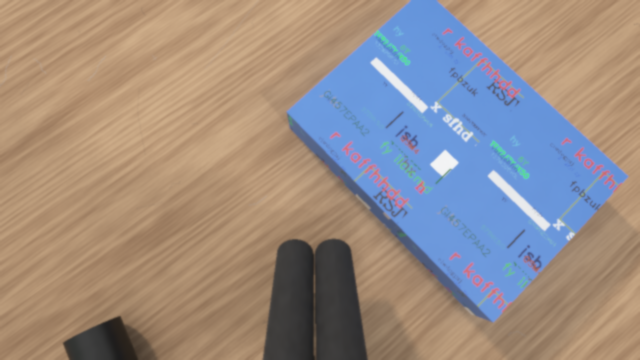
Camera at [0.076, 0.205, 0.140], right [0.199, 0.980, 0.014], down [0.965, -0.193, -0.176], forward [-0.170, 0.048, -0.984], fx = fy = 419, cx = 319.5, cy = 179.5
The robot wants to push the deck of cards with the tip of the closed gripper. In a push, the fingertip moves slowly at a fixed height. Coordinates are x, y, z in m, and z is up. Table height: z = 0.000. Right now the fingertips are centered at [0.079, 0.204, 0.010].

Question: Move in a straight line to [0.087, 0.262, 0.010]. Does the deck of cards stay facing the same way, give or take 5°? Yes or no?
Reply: No

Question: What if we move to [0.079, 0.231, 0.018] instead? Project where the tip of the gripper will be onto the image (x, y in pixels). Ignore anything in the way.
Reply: [404, 248]

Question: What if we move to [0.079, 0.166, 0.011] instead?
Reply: [189, 292]
